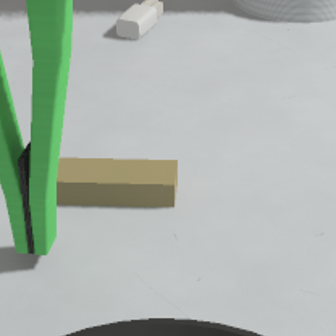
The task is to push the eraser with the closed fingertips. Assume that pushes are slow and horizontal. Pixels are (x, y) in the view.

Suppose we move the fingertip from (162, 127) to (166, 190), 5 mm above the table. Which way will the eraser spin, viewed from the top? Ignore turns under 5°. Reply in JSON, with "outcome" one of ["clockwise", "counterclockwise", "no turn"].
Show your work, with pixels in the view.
In the view, it goes mostly down.
The center of mass is at (116, 182).
The push's line passes right of the center of mass.
Pushing down, right of the center of mass, turns it clockwise.
Answer: {"outcome": "clockwise"}
